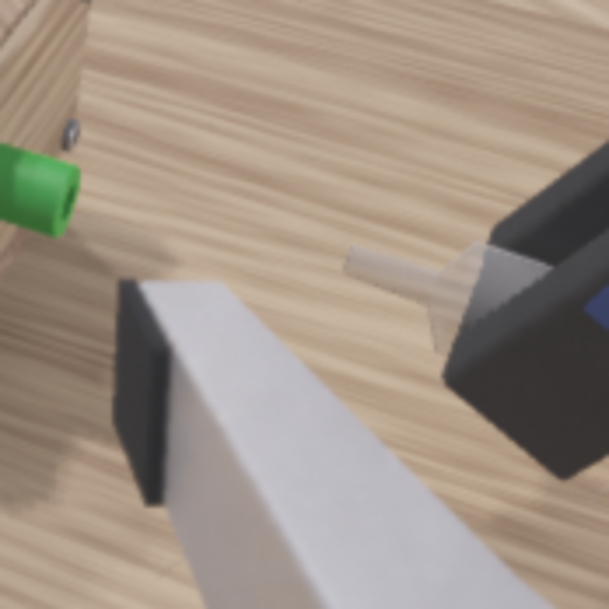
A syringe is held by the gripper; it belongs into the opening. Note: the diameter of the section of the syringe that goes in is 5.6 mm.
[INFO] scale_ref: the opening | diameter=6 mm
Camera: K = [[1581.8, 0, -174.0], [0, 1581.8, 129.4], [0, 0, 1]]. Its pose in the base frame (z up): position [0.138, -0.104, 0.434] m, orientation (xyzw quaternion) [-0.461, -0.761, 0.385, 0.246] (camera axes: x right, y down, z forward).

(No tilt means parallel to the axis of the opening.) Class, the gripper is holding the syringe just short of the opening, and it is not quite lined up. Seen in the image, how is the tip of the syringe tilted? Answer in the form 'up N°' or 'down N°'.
up 2.7°
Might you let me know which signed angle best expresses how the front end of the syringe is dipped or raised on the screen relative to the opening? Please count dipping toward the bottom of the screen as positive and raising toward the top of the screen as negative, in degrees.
-2.7°
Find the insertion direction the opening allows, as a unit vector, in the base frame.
[0.00, -1.00, 0.00]
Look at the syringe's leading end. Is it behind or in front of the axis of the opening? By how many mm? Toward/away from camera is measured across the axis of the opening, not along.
Unclear from this view: somewhere between 4.0 mm in front and 8.0 mm behind. I'd look again from closer, or from another side.
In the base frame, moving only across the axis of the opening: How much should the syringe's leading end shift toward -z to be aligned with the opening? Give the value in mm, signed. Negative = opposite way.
2.7
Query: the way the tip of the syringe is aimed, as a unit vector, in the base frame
[-0.04, -1.00, 0.03]
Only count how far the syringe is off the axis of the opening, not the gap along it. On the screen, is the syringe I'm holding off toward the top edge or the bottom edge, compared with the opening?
top
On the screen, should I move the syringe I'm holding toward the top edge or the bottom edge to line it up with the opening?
bottom
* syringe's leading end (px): (347, 259)
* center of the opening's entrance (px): (68, 202)
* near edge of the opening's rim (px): (64, 201)
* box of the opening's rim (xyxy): [61, 184, 75, 221]
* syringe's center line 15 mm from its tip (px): (451, 295)
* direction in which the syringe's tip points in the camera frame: [-0.87, -0.32, 0.37]
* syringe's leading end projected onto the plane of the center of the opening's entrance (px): (78, 176)
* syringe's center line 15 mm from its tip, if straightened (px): (453, 291)
